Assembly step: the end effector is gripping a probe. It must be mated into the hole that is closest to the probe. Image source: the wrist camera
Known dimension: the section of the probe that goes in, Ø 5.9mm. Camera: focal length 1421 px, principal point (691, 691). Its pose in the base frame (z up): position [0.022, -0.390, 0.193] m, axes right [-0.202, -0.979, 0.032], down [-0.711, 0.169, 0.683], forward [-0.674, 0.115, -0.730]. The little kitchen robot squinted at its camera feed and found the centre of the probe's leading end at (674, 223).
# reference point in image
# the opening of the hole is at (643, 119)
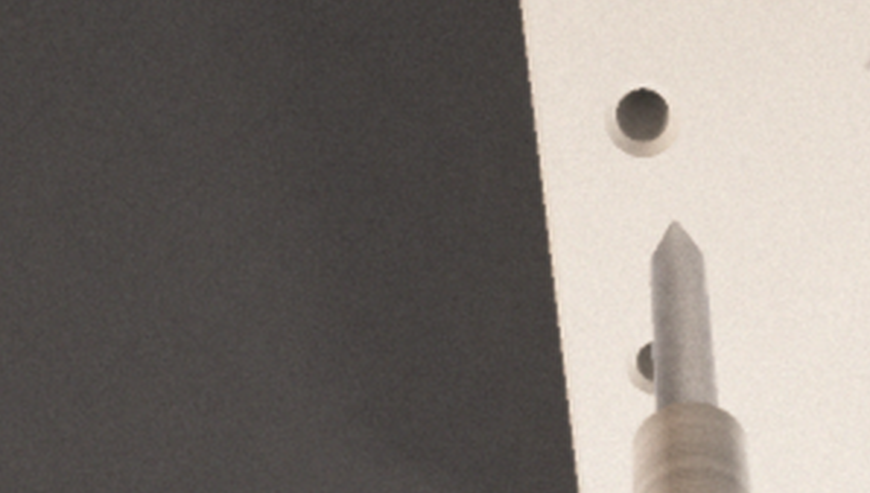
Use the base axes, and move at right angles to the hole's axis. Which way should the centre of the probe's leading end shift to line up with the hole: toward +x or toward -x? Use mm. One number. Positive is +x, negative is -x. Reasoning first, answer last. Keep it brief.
Move to the right ≈ -3.1 mm, along [-0.18, -0.98, 0.00]
Move further from the camera ≈ -4.1 mm, along [-0.98, 0.18, 0.00]
x: -3.1 × -0.18 + -4.1 × -0.98 = 4.6 mm
So: 4.6
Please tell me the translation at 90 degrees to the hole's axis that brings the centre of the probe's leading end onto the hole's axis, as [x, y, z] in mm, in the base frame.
[4.6, 2.3, 0.0]
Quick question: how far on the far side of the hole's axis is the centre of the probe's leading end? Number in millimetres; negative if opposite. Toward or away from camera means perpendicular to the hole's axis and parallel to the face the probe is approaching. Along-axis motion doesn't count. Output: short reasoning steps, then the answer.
Tip at (674, 223), hole at (643, 119)
Gap along the axis ≈ 18.3 mm
Pushed straight in, it lands at (671, 154)
Its miss has a component of 35.4 px further from the camera
Scale that way ≈ 8.58 px/mm
Offset = 35.4 / 8.58 = 4.1 mm
So: 4.1
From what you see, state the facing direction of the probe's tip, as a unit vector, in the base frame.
[0.06, 0.00, -1.00]
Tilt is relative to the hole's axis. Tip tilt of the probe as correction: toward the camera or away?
As correction, the tip should be tilted 3° away from the camera.
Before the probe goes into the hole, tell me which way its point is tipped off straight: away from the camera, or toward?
Toward
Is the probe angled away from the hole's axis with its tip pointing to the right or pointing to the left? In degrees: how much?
0°
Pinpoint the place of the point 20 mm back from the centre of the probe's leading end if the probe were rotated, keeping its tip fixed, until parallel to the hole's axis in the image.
(679, 314)
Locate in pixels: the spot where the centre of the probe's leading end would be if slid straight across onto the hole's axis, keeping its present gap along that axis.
(644, 187)
